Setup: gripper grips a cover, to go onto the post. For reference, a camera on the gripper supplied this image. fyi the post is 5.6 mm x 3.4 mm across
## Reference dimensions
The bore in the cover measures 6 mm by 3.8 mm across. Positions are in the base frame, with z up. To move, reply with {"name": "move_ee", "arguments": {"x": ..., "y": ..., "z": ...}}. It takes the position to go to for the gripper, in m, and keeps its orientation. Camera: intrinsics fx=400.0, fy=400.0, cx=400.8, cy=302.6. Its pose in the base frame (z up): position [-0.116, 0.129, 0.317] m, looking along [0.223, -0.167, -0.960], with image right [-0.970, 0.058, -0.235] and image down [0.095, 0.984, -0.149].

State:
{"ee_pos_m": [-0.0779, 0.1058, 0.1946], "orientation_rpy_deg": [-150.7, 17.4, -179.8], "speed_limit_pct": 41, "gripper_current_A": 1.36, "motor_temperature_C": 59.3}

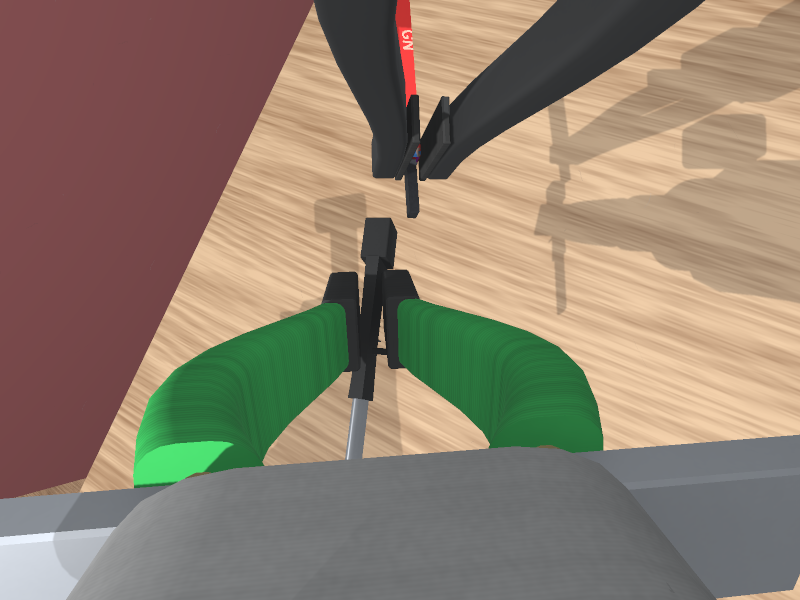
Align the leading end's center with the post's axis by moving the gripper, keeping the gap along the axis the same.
{"name": "move_ee", "arguments": {"x": -0.0877, "y": 0.1057, "z": 0.1894}}
